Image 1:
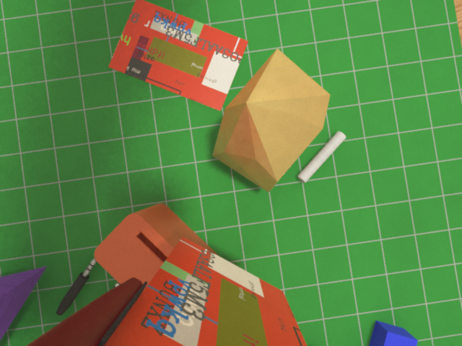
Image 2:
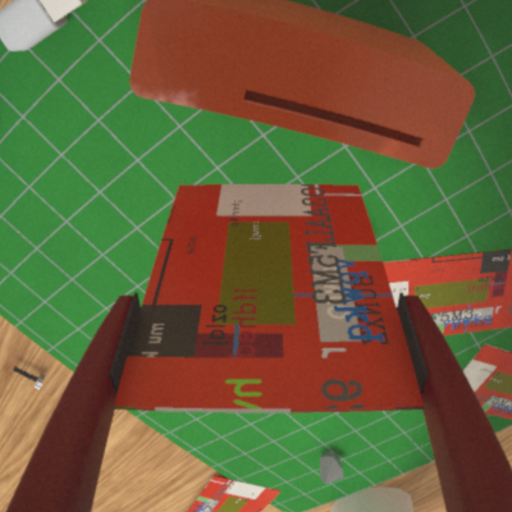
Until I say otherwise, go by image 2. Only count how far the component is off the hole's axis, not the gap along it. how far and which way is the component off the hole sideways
23.2 mm left
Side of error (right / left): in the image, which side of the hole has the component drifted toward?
Left
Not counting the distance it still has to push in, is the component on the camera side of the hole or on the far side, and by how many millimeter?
On the far side, 14.8 mm.
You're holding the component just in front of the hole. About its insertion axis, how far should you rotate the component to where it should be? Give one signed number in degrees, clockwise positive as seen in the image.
+15°
